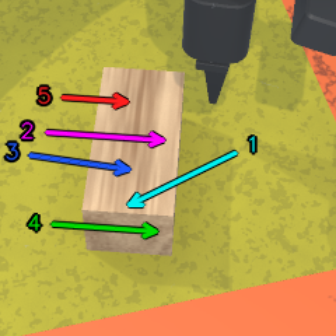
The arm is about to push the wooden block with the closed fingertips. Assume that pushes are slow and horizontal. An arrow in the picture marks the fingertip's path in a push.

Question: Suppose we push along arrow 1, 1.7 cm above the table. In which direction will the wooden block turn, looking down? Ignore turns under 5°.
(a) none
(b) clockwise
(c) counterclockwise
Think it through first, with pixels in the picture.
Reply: The push goes from (235, 153) to (129, 204).
In the picture, it goes mostly left.
The center of mass is at (136, 159). Projected to the push's height, it's at (136, 165).
The push's line passes below the center of mass.
Pushing left, below the center of mass, turns it clockwise.
Answer: b
